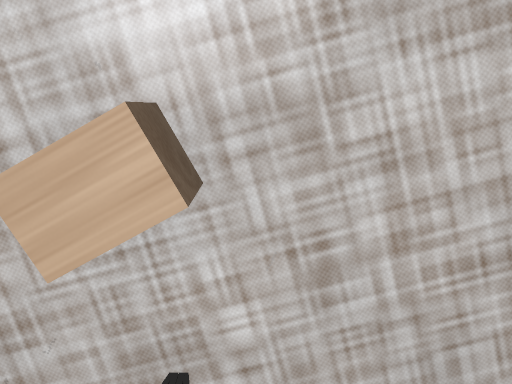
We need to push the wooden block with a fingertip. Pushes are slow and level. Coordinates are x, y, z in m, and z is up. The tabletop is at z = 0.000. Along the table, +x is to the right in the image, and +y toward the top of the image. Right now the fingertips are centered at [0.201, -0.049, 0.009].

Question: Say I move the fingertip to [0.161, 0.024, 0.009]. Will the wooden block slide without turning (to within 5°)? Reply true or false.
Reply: false
